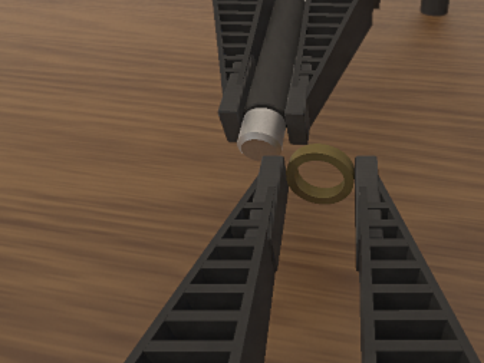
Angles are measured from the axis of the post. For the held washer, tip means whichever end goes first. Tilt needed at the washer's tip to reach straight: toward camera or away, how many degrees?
Toward, 11°

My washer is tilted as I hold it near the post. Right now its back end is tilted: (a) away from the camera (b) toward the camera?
b

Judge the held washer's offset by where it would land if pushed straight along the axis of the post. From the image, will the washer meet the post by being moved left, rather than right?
Yes

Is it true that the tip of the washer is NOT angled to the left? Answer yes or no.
yes

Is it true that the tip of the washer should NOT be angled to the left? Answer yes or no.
no

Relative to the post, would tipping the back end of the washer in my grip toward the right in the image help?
Yes
